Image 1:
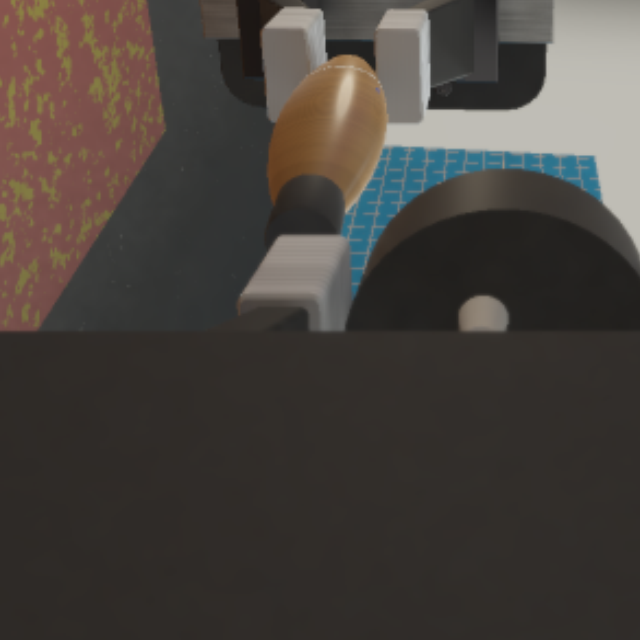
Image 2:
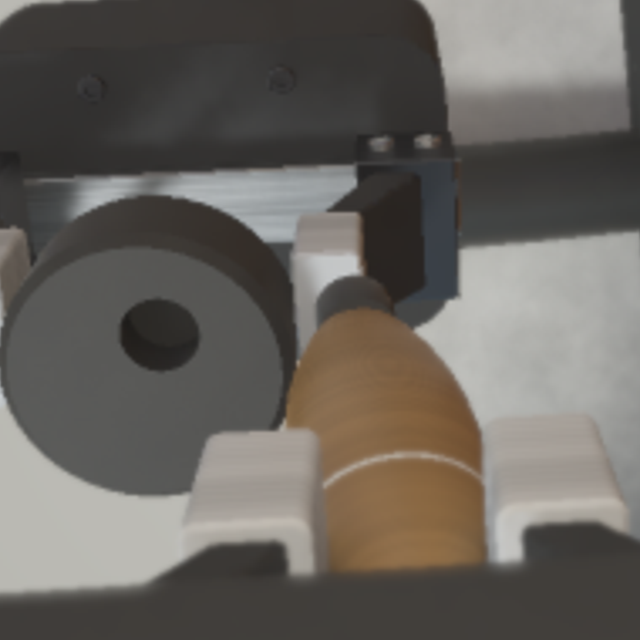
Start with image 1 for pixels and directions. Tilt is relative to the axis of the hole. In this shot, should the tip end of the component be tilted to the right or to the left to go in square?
It should be tilted to the left.
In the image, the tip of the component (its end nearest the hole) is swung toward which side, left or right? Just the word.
right
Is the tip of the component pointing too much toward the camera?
No
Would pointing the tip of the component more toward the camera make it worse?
No
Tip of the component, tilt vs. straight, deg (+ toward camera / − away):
-4°
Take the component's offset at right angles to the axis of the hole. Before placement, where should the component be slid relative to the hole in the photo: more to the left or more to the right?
It should be slid more to the right.
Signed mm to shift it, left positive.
-26.9 mm
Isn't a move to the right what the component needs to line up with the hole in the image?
Yes
